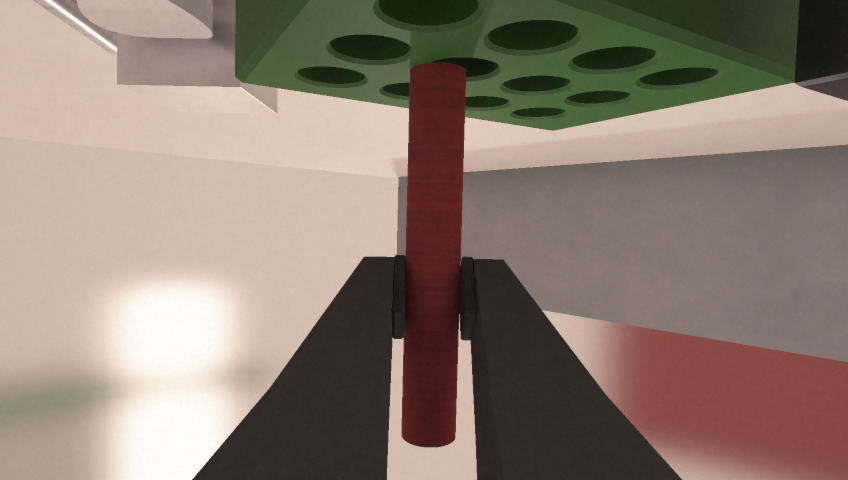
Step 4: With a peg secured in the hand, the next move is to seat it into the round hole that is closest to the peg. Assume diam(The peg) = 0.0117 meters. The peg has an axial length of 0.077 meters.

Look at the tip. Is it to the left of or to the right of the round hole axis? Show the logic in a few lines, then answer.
Tip at (438, 71), round hole at (461, 70)
Gap along the axis ≈ 0.2 mm
Pushed straight in, it lands at (438, 70)
Its miss has a component of 23.5 px to the left
Scale that way ≈ 4.83 px/mm
Offset = 23.5 / 4.83 = 4.9 mm
Answer: Left

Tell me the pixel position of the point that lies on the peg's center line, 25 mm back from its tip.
(434, 192)

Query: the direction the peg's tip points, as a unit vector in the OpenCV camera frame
[0.02, -1.00, -0.05]

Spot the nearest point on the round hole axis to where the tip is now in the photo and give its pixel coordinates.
(461, 71)
